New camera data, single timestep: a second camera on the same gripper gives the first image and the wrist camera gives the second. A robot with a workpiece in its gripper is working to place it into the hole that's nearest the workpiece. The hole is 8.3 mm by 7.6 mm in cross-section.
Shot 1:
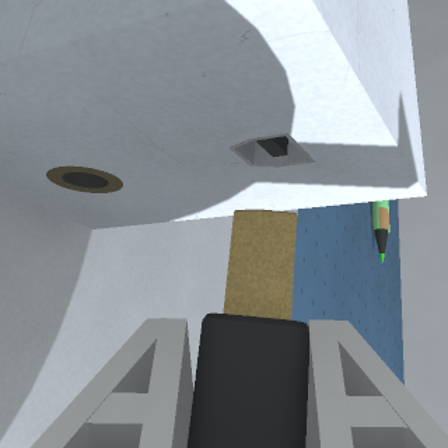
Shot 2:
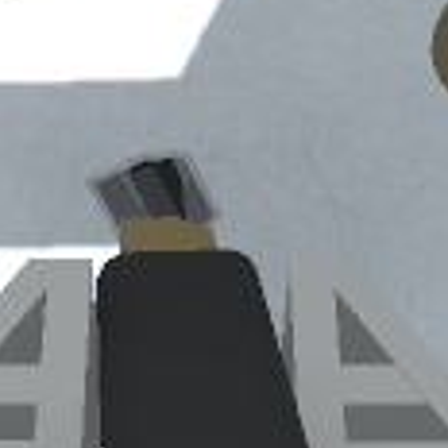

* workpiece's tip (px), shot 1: [264, 218]
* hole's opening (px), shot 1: [270, 152]
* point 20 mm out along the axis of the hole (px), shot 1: [265, 313]
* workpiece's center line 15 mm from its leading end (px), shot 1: [253, 351]
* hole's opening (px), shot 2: [158, 205]
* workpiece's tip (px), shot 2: [166, 263]
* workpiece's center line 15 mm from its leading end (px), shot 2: [180, 350]
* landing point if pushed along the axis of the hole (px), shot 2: [164, 216]
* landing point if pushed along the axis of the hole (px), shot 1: [266, 149]

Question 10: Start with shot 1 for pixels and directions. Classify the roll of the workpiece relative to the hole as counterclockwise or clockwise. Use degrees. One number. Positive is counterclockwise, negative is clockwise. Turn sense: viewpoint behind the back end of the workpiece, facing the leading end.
-26

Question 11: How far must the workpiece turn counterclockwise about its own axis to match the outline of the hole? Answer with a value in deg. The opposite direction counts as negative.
+26

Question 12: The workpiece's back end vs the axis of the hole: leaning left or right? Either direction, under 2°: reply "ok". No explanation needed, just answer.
left

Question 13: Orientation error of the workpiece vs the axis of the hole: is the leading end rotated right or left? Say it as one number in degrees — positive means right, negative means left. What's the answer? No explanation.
+2

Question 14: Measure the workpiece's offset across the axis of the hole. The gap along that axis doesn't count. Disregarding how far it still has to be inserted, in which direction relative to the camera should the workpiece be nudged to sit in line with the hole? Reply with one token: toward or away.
away

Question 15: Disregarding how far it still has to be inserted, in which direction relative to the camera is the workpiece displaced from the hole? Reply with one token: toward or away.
toward
